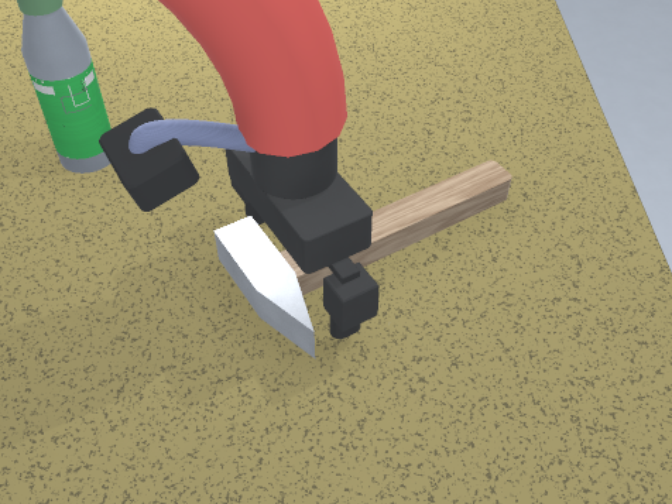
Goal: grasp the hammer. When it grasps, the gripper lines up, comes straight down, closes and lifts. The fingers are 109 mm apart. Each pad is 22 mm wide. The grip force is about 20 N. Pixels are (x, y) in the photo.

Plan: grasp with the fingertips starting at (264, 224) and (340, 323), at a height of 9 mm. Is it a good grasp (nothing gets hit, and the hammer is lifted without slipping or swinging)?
Yes.
